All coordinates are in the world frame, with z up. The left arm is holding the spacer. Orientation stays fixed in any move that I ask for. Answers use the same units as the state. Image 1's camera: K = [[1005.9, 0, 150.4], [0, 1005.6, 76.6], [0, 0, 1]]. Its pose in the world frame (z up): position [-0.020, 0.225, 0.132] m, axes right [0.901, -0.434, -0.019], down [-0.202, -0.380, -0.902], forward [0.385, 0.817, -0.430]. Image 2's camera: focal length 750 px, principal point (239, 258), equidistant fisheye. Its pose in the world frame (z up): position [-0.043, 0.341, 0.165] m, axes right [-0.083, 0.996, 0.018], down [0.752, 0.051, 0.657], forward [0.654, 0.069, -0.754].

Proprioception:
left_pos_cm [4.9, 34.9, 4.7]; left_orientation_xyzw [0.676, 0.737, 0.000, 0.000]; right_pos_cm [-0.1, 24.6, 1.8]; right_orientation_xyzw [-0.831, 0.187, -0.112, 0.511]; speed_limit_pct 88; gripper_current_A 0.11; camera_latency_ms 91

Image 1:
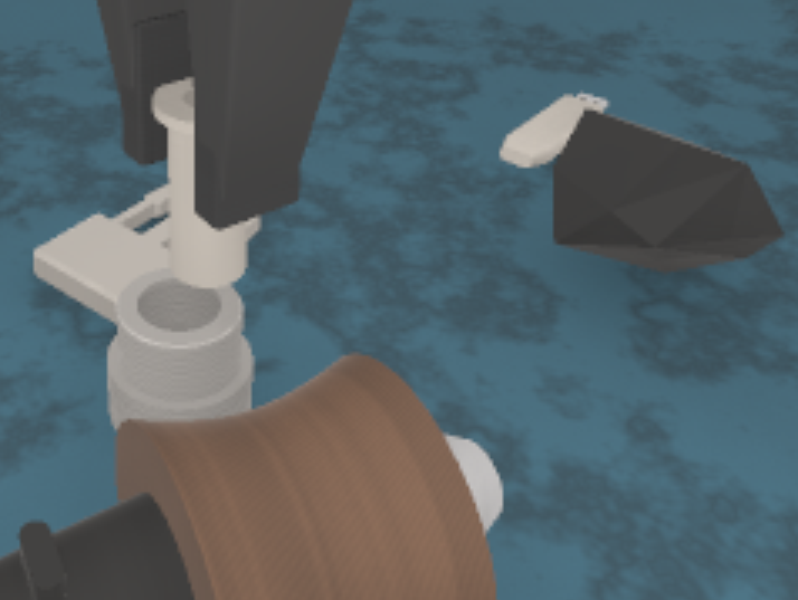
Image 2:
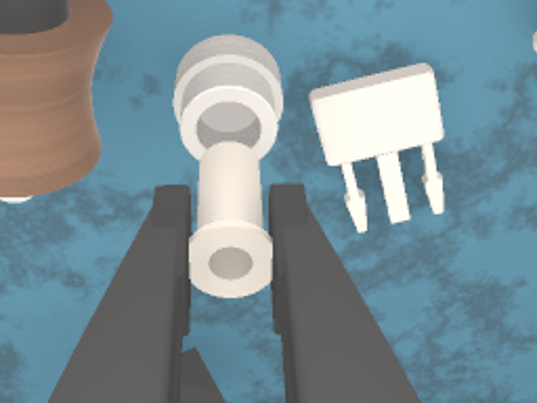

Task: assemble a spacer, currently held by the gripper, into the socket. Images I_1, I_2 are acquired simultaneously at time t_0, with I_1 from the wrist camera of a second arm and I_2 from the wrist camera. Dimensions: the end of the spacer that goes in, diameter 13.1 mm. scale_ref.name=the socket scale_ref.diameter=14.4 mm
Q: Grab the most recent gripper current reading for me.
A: 0.11 A

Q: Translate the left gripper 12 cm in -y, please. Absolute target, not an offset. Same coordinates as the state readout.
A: [4.9, 22.9, 4.7]
